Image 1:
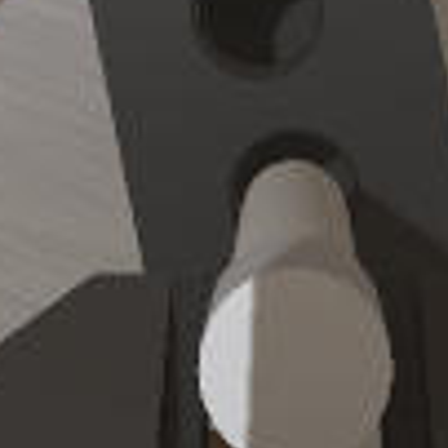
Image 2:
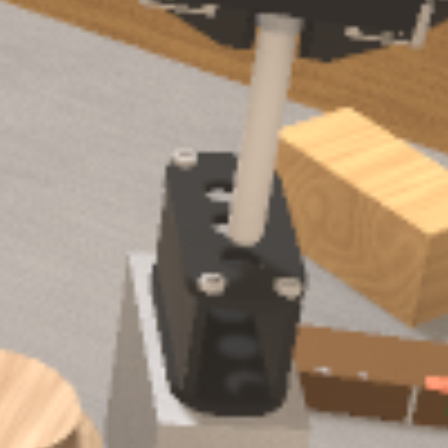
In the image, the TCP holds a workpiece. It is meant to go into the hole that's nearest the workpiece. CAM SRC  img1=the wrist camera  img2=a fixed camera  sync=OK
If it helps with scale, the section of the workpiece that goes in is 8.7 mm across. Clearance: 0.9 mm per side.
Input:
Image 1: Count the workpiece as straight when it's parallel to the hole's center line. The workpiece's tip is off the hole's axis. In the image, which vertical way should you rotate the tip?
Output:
Up

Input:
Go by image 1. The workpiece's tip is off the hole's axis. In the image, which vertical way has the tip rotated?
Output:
Down

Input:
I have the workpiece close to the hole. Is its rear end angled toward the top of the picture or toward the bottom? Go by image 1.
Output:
Top
